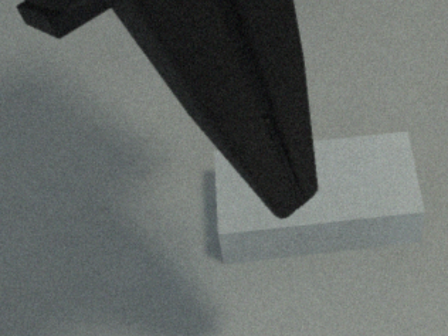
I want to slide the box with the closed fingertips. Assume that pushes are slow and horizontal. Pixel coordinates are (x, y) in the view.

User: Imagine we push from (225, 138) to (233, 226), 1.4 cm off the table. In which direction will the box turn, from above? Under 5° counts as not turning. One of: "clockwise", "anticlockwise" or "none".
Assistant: anticlockwise
